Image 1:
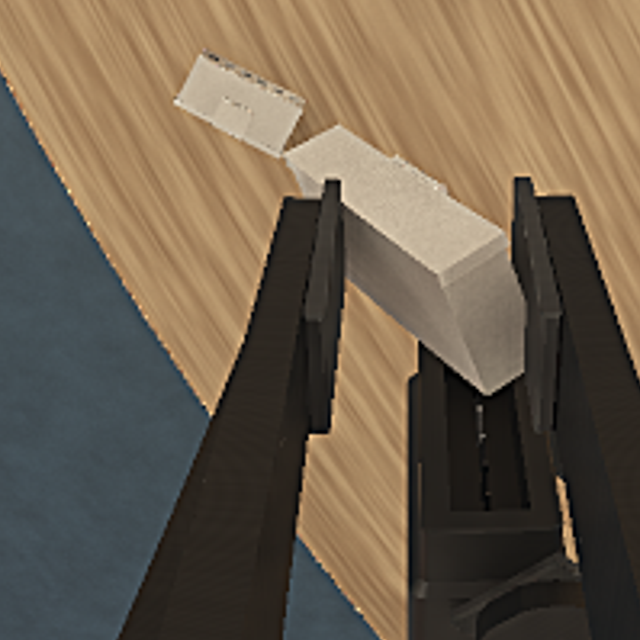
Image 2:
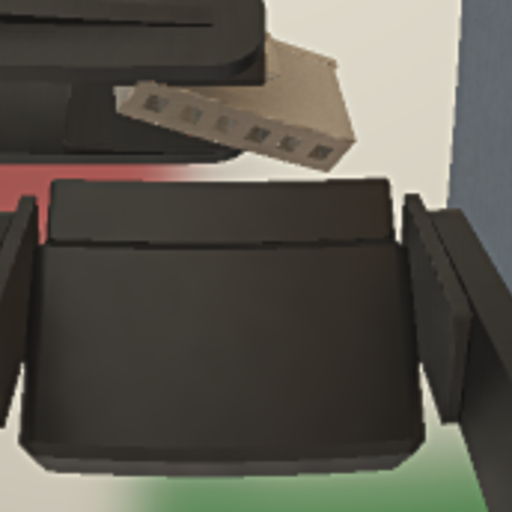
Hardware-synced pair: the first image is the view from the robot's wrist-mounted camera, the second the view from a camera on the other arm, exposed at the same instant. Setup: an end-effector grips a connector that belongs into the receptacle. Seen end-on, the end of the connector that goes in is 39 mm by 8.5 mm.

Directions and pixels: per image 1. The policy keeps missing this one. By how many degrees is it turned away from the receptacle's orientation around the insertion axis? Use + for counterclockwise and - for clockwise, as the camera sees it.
30°
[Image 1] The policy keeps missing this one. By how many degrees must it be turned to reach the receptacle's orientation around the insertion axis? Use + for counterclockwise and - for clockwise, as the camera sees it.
-30°
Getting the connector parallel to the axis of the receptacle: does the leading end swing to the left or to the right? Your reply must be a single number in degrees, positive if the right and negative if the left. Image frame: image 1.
-17
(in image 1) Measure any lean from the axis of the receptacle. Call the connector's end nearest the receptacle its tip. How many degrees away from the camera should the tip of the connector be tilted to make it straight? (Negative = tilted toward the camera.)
-7°
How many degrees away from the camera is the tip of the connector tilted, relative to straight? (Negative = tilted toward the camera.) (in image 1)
7°
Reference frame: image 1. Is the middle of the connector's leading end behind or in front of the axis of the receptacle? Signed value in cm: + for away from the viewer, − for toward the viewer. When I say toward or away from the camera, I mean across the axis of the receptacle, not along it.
0.32
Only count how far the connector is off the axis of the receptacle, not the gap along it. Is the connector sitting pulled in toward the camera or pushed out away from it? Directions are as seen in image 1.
Pushed out away from the camera, 3.2 mm.
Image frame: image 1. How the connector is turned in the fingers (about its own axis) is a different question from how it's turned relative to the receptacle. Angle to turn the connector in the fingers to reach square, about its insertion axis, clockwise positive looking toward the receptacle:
+31°
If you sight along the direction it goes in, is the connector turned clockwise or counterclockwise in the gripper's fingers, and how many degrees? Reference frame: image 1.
Counterclockwise, 31 degrees
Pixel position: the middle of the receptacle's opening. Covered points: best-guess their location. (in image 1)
(481, 413)
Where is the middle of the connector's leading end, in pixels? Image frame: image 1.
(431, 311)
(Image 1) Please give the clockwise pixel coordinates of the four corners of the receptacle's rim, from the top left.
(442, 334), (506, 333), (530, 509), (450, 511)
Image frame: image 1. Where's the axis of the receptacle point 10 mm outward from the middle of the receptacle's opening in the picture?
(483, 356)
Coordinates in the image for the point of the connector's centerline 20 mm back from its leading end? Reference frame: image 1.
(382, 194)
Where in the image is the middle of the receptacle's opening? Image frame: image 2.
(220, 202)
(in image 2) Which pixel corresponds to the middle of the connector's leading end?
(241, 130)
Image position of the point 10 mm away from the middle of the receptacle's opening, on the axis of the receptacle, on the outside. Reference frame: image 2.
(219, 141)
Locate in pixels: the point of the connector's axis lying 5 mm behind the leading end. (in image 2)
(236, 108)
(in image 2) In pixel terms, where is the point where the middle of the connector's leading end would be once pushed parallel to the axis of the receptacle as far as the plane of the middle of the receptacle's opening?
(242, 218)
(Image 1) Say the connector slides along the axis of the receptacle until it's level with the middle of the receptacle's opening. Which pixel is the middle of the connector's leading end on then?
(430, 399)
